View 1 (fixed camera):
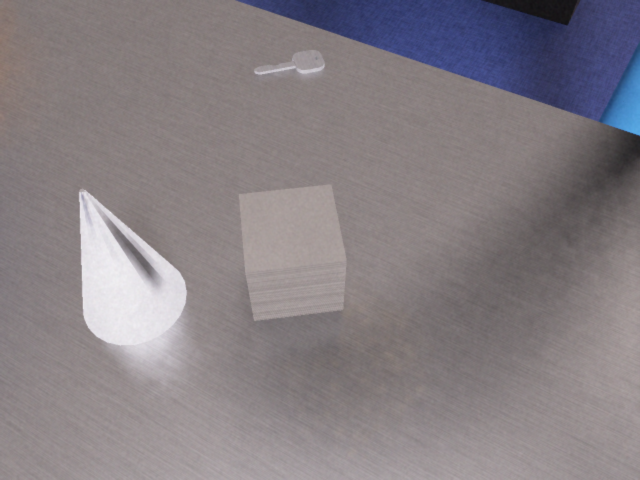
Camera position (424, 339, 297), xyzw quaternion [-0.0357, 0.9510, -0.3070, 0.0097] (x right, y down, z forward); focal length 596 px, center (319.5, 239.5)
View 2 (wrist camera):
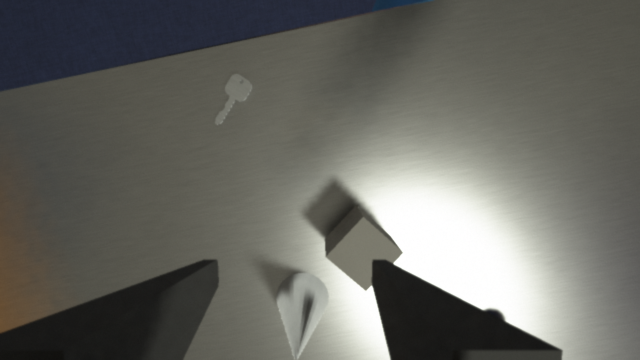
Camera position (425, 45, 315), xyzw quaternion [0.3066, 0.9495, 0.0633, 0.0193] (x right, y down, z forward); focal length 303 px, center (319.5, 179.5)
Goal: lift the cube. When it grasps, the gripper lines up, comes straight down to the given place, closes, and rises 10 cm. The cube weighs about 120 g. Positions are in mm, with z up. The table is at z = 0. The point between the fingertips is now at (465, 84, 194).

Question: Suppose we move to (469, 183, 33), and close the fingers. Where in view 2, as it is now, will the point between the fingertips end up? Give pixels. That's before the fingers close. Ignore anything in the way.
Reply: (364, 280)

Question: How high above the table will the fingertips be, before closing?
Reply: 33 mm

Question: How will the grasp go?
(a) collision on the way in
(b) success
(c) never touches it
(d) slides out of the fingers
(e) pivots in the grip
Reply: d

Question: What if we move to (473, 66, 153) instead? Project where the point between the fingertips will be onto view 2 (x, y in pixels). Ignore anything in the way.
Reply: (269, 222)

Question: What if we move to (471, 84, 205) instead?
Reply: (279, 293)

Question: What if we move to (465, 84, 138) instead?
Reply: (302, 231)

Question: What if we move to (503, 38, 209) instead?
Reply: (134, 249)

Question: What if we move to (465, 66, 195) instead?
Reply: (269, 238)

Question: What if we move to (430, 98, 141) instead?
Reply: (365, 217)
